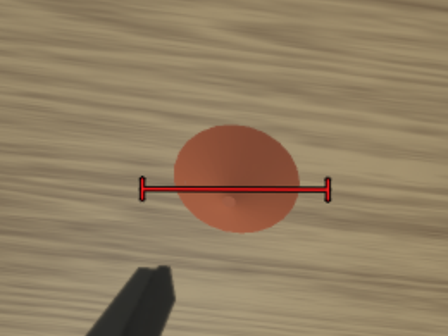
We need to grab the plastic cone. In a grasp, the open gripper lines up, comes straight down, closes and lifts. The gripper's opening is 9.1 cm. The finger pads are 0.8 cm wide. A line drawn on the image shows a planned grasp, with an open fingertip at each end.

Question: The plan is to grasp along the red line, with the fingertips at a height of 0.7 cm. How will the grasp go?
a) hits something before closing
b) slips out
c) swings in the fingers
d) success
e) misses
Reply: b
